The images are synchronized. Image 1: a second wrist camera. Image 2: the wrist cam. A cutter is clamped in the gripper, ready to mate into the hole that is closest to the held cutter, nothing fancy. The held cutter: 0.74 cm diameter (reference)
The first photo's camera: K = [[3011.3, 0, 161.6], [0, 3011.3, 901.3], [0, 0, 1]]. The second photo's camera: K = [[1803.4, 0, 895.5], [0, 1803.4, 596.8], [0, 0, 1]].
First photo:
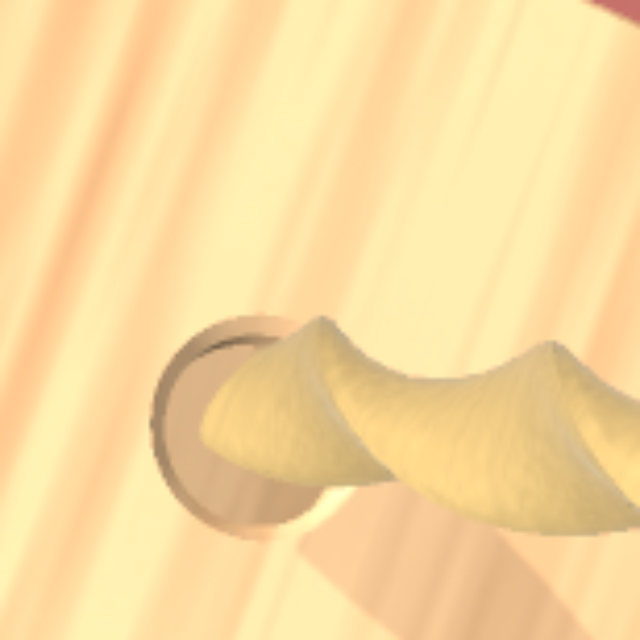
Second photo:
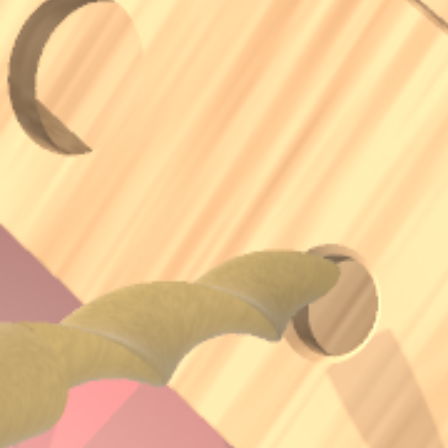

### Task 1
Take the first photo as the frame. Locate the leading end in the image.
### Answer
(263, 392)
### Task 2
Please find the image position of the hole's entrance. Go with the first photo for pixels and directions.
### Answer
(262, 428)
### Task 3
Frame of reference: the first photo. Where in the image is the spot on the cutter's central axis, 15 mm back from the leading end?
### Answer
(430, 419)
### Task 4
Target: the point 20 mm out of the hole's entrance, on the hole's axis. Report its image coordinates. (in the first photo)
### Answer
(369, 347)
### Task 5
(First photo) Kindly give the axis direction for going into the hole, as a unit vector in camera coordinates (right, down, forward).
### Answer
[-0.18, 0.00, 0.98]
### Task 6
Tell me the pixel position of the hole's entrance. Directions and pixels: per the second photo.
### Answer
(328, 304)
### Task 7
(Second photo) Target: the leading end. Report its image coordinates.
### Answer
(303, 284)
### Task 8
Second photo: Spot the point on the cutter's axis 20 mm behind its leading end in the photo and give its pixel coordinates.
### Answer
(190, 321)
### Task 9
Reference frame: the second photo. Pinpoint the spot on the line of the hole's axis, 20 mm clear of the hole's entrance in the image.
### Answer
(172, 265)
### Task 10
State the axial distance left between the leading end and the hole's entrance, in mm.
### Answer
3.2
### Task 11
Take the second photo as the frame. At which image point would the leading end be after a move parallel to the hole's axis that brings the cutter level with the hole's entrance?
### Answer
(326, 290)
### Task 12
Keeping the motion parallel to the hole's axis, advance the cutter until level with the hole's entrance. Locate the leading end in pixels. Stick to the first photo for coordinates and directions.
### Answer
(248, 404)
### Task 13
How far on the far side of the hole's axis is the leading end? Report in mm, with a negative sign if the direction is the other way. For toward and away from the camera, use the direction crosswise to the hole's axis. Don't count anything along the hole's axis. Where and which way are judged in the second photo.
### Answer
0.6
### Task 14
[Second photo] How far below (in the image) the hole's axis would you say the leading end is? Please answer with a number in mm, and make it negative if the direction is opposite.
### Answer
-1.1
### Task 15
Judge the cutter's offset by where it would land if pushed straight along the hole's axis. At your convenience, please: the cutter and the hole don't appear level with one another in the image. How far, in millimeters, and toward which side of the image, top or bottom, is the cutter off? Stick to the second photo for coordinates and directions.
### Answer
Toward the top, 1.1 mm
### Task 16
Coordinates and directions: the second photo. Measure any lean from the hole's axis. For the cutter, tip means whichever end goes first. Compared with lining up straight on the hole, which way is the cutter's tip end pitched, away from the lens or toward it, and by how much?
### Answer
Away from the lens, 14.4°
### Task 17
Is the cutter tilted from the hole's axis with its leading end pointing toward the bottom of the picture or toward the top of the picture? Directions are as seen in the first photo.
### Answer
Up
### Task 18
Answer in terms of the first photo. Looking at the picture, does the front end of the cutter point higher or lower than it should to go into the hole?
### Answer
higher
